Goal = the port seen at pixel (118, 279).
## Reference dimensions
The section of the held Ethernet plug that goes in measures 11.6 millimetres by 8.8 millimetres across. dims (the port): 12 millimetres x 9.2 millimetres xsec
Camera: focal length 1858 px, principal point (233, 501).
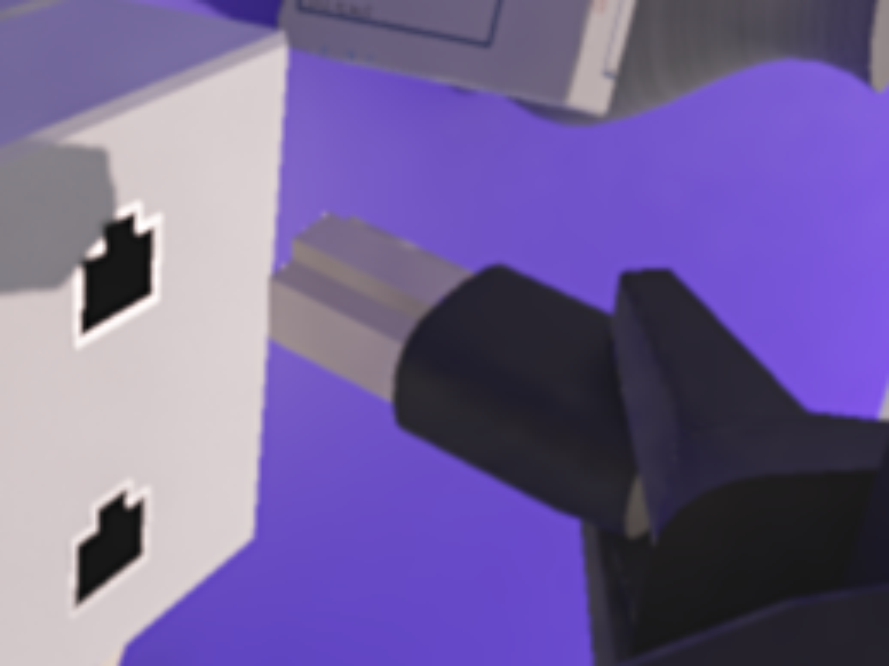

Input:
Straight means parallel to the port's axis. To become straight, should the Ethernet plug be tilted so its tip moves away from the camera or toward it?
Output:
It should be tilted so its tip moves toward the camera.
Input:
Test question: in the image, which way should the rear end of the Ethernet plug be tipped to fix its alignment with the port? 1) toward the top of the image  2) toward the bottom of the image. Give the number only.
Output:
1
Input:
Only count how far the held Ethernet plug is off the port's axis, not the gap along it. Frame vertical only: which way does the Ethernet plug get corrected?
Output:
Toward the bottom
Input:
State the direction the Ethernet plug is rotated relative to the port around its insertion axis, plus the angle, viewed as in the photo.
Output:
counterclockwise, 15°
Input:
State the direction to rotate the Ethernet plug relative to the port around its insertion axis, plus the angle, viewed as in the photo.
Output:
clockwise, 15°
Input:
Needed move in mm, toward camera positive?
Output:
8.5 mm
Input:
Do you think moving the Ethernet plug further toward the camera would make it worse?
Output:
No
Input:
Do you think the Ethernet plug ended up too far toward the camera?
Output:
No
